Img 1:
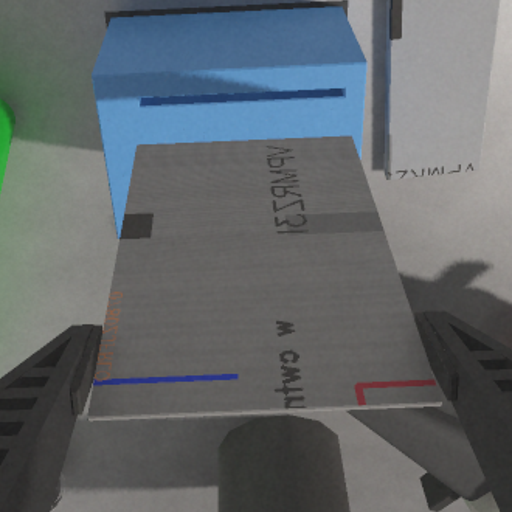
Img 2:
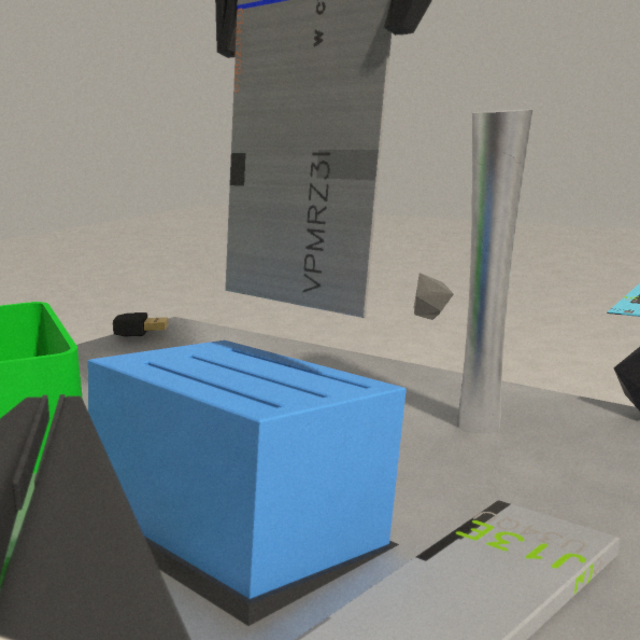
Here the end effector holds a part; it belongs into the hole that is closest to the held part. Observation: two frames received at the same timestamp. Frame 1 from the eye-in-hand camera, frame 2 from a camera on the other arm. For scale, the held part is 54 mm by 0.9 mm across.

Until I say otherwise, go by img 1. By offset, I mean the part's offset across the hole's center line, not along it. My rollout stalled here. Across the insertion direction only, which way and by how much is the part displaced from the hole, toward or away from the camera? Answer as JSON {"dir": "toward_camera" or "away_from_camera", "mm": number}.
{"dir": "away_from_camera", "mm": 3}

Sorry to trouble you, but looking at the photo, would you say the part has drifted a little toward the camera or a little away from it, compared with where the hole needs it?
away

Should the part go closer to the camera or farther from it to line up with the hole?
Closer
